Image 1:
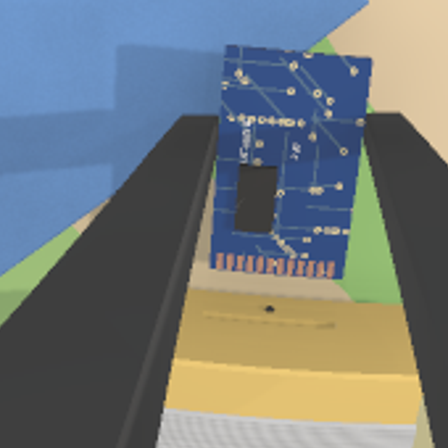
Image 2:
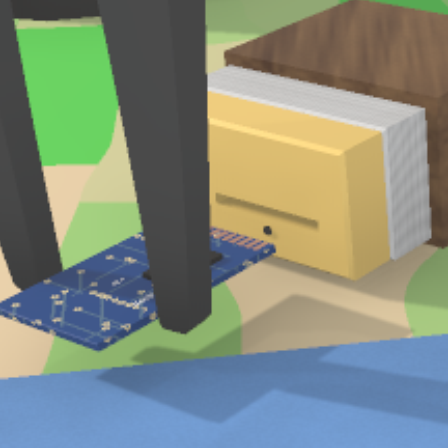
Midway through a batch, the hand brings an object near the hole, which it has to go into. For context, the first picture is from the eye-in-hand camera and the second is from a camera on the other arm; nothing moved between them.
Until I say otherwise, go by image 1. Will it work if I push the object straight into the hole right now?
Yes. It's lined up and straight, so guide it straight in.
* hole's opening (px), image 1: (269, 320)
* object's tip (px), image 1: (276, 273)
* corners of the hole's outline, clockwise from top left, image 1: (203, 311), (335, 322), (336, 328), (202, 317)
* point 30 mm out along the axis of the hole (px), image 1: (283, 193)
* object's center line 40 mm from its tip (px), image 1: (295, 85)
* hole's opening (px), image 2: (266, 212)
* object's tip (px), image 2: (224, 232)
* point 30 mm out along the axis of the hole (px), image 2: (160, 268)
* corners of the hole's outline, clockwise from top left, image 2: (215, 192), (318, 221), (319, 232), (216, 203)
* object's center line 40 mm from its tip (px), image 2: (71, 314)
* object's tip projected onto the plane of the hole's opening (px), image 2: (265, 211)
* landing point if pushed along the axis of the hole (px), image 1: (270, 321)

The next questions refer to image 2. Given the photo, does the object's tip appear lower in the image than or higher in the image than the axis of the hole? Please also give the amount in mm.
higher, 0.2 mm
